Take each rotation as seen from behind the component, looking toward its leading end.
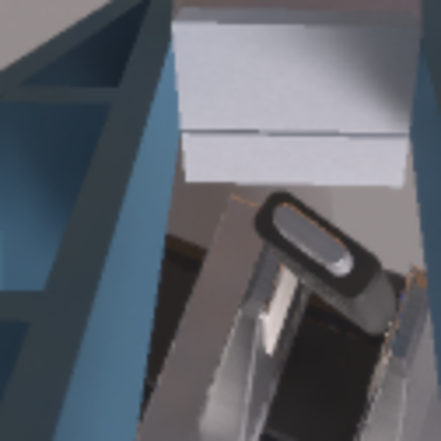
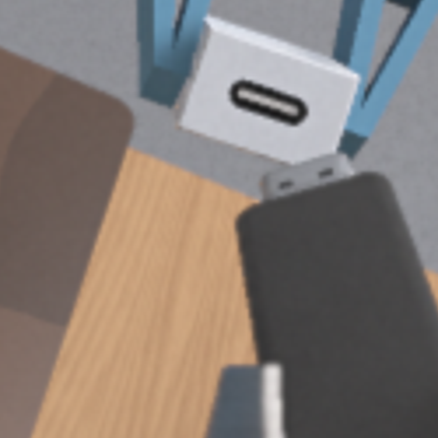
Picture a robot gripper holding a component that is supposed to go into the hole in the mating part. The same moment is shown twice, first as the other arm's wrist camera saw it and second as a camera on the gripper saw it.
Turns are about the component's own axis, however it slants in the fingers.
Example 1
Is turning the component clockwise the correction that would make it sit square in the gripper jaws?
yes
